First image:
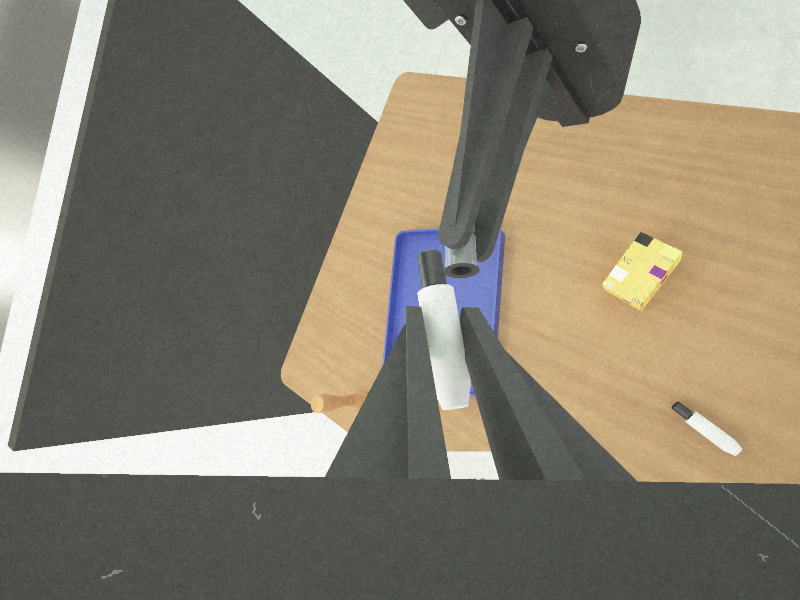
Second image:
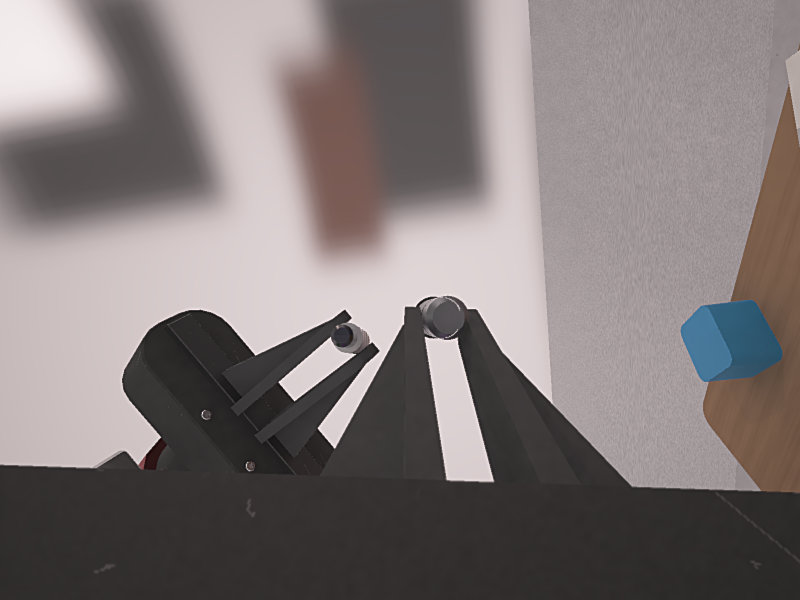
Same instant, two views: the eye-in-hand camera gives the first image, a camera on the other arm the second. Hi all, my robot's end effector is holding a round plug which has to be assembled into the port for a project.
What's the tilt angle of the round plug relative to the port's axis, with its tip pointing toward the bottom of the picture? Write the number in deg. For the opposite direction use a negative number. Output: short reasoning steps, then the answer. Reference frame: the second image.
Tip at (341, 335)
50 mm back along its center line: (358, 341)
If it were straight, that would be at (348, 330)
The difference has a component of 10.9 px toward the bottom of the picture
At about 2.13 px/mm, that's 10.9 / 2.13 = 5.1 mm
Its back end leans asin(5.1 / 50) = 6° that way, so its tip points toward the top of the picture
=> -6

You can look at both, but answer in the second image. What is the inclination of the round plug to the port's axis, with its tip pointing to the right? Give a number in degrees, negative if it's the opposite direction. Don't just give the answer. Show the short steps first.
Tip at (341, 335)
50 mm back along its center line: (358, 341)
If it were straight, that would be at (348, 330)
The difference has a component of 10.7 px to the right
At about 2.13 px/mm, that's 10.7 / 2.13 = 5.0 mm
Its back end leans asin(5.0 / 50) = 6° that way, so its tip points to the left
=> -6

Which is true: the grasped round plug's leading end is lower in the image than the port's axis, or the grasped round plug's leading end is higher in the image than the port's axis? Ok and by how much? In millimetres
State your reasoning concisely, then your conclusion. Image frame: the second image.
Tip at (341, 335), port at (433, 317)
Gap along the axis ≈ 6.8 mm
Pushed straight in, it lands at (340, 336)
Its miss has a component of 18.8 px toward the bottom of the picture
Scale that way ≈ 2.94 px/mm
Offset = 18.8 / 2.94 = 6.4 mm
=> 6.4 mm lower
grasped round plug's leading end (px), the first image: (428, 252)
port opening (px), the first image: (461, 270)
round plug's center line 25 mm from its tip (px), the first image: (441, 323)
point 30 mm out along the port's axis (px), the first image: (464, 342)
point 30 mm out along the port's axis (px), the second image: (422, 317)
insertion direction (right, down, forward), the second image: [0.08, -0.04, -1.00]
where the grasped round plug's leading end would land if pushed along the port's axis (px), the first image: (428, 234)
